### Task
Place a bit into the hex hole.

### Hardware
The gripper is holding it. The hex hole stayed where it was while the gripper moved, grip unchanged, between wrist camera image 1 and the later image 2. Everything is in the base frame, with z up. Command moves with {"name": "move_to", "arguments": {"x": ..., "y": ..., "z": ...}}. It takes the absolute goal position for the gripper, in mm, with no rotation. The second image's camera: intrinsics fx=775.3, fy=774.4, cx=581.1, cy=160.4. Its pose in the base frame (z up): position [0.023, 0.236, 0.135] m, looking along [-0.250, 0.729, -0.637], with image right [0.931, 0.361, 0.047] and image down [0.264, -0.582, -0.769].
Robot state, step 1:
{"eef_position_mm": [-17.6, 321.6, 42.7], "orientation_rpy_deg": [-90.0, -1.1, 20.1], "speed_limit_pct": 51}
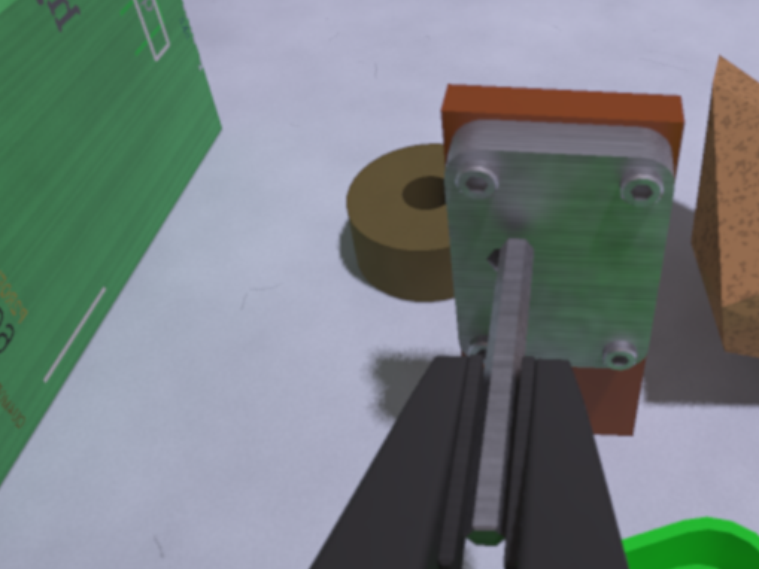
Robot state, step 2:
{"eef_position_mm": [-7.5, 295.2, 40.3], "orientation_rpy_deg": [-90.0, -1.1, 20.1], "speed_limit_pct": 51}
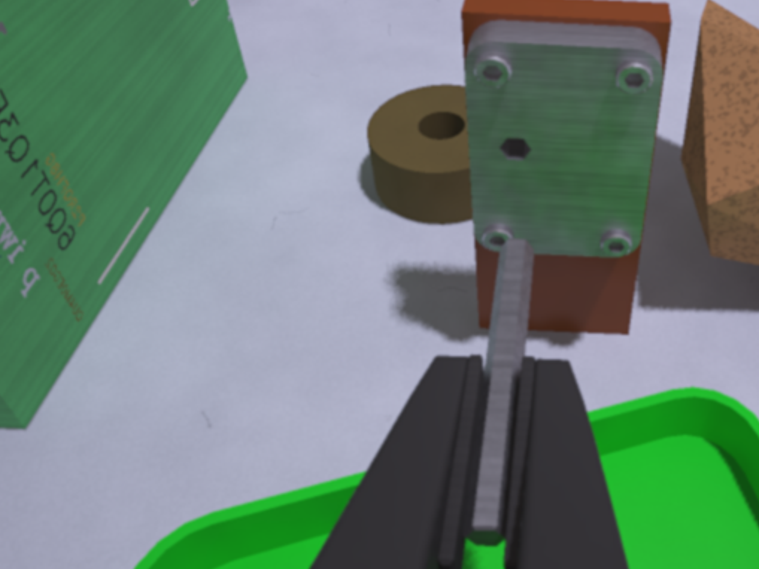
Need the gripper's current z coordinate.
40.3 mm

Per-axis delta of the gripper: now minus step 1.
[10.1, -26.4, -2.4]

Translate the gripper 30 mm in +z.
{"name": "move_to", "arguments": {"x": -7.5, "y": 295.2, "z": 70.3}}
